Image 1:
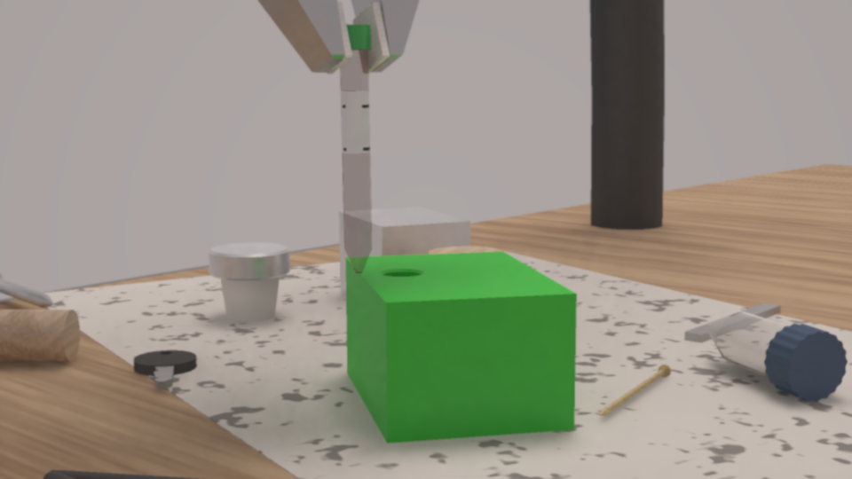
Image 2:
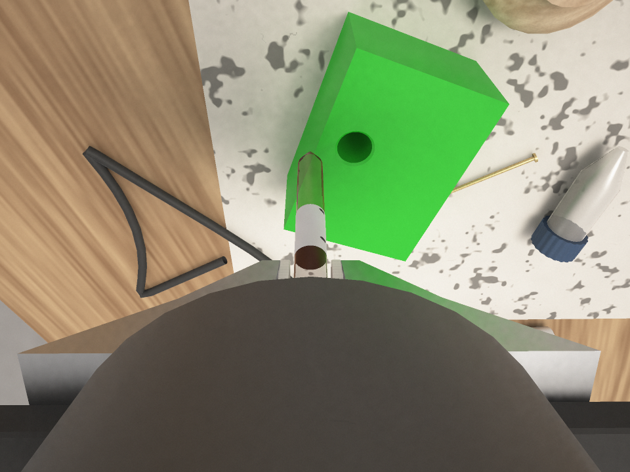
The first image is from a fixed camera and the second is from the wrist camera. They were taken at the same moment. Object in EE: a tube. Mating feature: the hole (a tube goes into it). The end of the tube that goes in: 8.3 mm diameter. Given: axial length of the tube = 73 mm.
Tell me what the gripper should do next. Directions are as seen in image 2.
Move the tube 15.5 mm right. Then push it straight in.
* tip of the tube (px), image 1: (358, 272)
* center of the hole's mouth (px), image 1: (401, 272)
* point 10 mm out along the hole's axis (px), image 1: (401, 240)
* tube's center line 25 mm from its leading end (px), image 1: (356, 189)
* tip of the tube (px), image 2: (310, 154)
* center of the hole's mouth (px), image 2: (354, 149)
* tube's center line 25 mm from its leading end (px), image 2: (310, 194)
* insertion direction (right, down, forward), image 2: [-0.01, -0.65, 0.76]
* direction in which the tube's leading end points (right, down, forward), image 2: [-0.01, -0.63, 0.78]
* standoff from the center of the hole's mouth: 1.6 mm
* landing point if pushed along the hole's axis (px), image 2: (310, 151)
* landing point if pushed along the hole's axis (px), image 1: (358, 278)
